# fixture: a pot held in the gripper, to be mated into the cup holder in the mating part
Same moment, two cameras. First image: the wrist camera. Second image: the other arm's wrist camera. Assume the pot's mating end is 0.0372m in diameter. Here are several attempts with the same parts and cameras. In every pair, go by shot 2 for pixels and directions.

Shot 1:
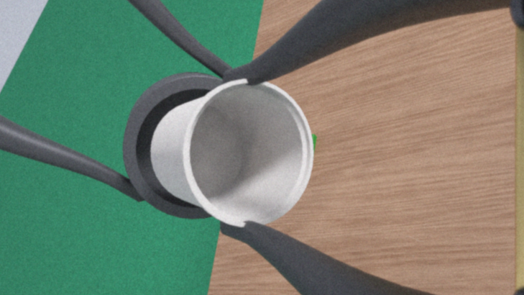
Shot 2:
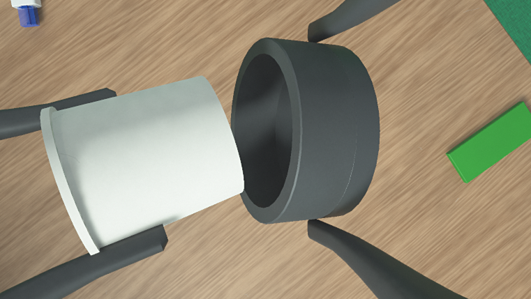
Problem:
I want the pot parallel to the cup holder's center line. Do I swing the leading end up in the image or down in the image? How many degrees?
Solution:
down, 19°

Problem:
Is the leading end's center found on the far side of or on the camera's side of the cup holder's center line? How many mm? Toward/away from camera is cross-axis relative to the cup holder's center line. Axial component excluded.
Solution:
camera's side, 2.1 mm

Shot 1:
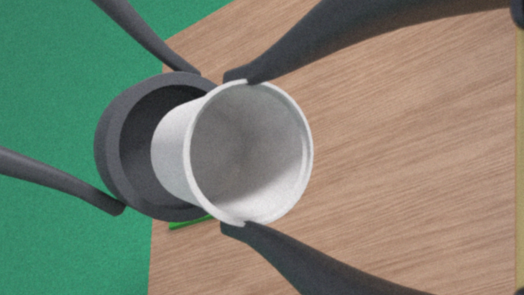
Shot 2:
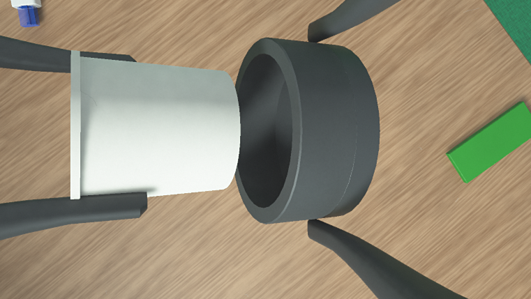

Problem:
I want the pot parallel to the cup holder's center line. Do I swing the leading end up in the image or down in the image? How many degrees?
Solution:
0°

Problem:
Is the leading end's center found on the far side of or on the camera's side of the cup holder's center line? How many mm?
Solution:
far side, 3.3 mm

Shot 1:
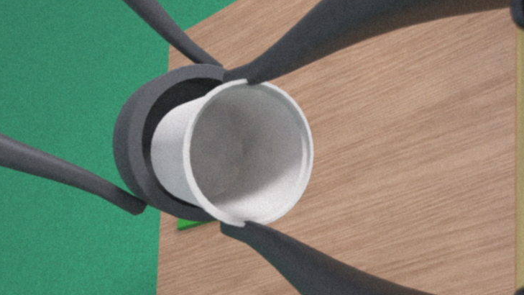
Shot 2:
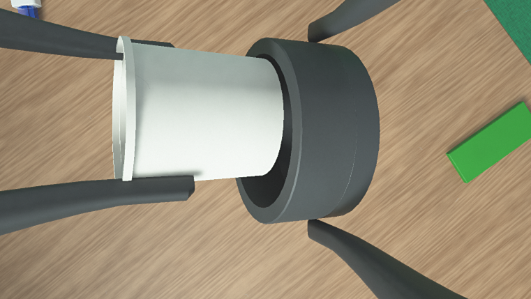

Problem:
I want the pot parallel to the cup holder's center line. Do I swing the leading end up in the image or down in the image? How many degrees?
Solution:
0°

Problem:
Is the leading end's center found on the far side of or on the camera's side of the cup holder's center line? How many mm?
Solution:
camera's side, 0.4 mm

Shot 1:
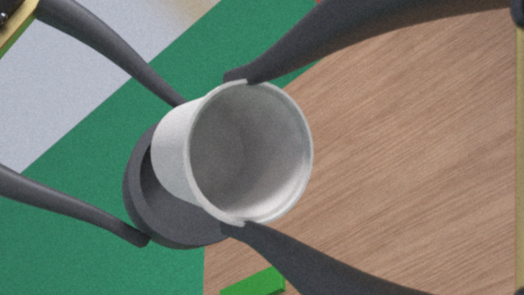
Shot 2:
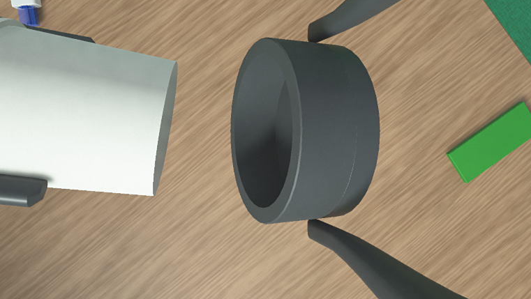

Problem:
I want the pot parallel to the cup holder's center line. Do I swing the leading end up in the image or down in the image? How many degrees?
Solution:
up, 9°

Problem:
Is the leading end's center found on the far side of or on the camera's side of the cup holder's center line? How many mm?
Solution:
camera's side, 6.9 mm

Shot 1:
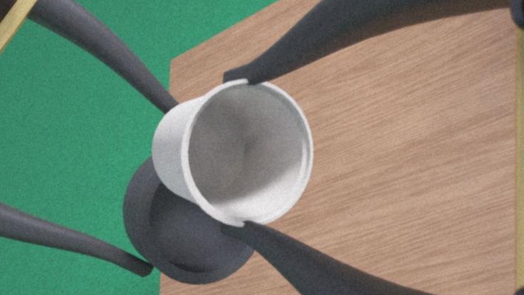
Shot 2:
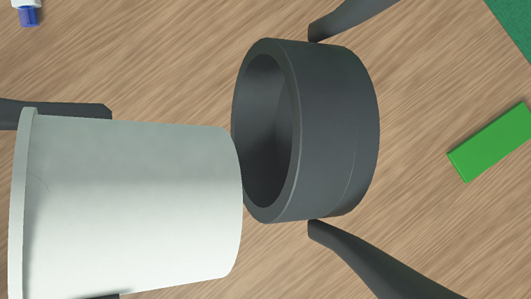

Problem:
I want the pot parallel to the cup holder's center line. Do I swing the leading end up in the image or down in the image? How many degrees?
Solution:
up, 2°

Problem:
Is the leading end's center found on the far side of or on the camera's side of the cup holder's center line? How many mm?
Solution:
camera's side, 22.0 mm

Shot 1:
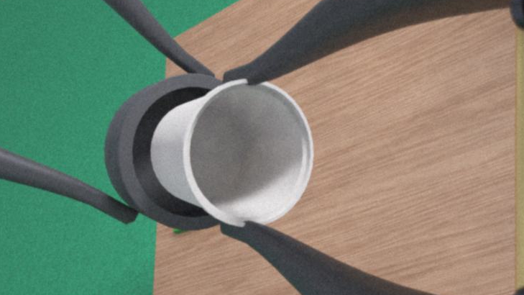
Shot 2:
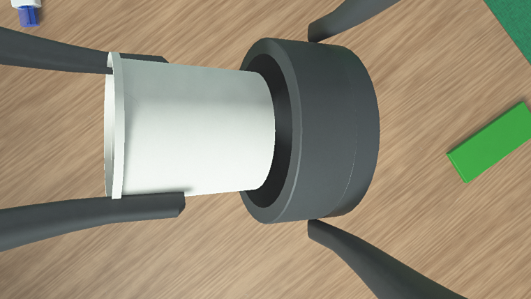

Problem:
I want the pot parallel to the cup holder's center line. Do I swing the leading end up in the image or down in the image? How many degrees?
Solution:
0°

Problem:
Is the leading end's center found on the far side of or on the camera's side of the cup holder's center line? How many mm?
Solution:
0.0 mm
